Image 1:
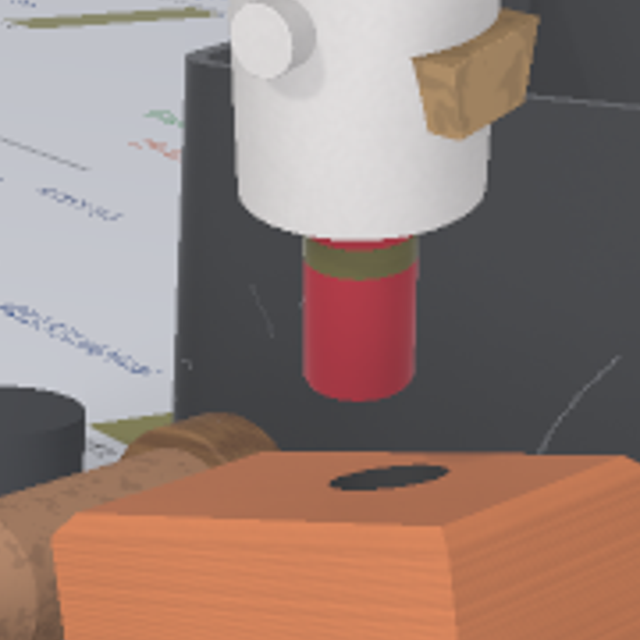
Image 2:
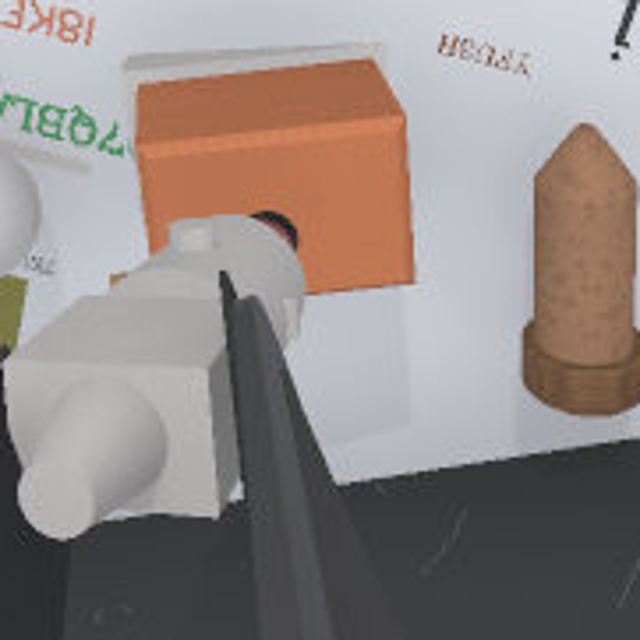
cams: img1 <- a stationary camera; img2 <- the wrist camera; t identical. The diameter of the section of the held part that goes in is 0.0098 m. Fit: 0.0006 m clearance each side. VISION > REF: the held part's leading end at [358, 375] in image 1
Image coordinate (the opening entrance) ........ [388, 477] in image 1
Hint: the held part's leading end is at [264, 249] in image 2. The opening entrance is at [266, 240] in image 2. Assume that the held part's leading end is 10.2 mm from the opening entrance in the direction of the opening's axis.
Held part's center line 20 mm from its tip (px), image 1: [361, 168]
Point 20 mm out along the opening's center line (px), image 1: [365, 259]
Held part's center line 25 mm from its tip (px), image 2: [222, 299]
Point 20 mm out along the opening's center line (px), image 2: [278, 302]
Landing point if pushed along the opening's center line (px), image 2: [258, 220]
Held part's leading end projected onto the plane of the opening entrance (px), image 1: [370, 487]
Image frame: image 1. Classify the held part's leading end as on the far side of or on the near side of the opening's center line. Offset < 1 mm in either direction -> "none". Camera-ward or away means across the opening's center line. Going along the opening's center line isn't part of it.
Near side
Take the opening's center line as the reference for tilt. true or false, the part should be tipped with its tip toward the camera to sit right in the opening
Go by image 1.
true
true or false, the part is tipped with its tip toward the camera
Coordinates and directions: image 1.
false
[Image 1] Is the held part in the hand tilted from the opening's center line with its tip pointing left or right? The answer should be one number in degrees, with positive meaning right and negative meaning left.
-6
